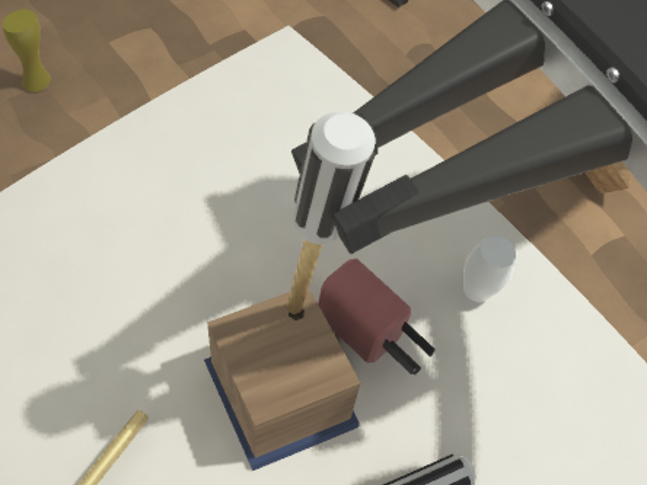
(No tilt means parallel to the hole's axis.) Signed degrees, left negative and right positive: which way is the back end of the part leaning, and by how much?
+4°
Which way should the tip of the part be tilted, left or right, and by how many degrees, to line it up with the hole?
Right, 4 degrees
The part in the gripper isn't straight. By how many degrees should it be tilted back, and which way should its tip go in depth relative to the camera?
10°, tip toward the camera
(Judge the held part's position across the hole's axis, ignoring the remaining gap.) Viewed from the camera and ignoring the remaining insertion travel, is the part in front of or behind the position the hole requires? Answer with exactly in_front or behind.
behind
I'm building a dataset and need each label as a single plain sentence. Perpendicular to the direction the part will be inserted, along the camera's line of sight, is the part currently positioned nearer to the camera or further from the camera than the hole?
It is positioned further from the camera.
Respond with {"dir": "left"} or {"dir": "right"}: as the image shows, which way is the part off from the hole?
{"dir": "left"}
